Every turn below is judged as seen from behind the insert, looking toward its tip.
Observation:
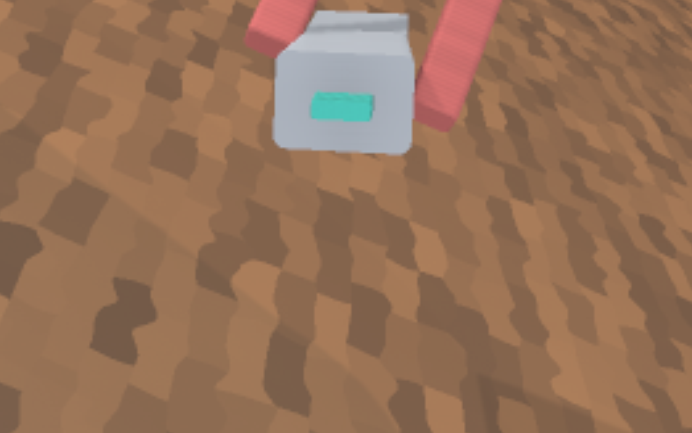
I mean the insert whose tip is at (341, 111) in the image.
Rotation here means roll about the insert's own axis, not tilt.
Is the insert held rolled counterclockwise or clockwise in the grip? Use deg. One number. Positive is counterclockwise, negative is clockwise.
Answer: -21
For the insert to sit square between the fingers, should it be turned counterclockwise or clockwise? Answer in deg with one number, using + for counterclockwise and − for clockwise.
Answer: 21
